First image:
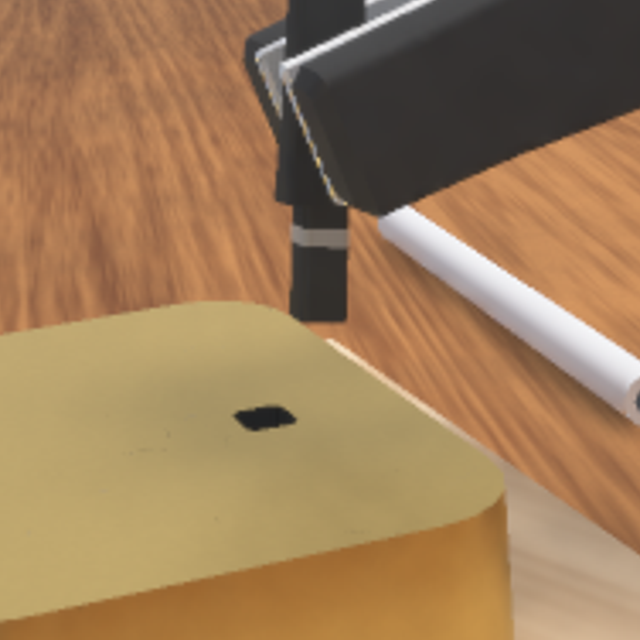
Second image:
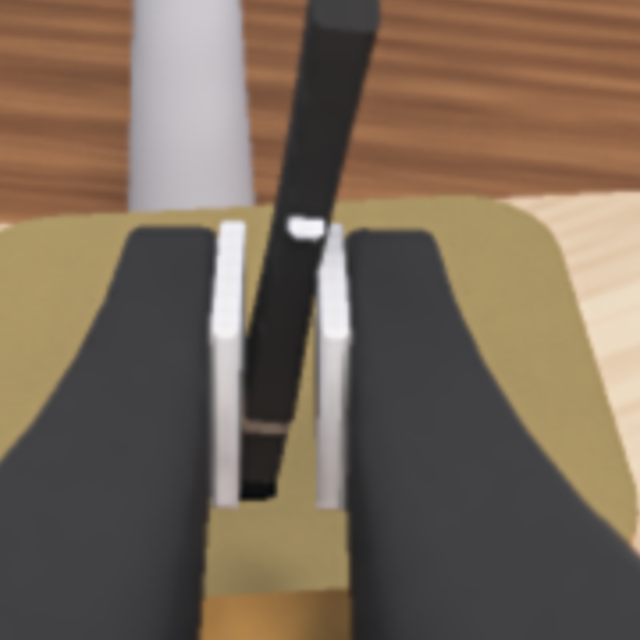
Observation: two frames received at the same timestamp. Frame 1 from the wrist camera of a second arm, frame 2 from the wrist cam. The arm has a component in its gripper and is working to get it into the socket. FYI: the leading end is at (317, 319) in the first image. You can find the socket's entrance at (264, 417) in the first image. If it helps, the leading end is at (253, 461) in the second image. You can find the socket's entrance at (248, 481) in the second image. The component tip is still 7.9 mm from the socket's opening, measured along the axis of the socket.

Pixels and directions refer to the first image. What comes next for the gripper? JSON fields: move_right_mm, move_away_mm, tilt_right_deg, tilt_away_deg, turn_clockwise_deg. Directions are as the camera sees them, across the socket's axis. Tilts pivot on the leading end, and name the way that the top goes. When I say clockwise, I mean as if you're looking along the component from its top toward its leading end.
{"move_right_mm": -5.2, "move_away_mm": -2.1, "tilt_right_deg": -6, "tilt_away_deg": -9, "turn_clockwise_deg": -6}
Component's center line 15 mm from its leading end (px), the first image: (322, 146)
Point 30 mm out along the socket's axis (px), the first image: (239, 78)
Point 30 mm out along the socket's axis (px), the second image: (248, 202)
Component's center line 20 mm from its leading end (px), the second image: (285, 298)
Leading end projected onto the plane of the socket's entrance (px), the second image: (253, 528)
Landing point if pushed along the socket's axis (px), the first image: (323, 406)
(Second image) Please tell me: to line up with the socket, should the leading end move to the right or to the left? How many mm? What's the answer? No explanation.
0.4 mm left
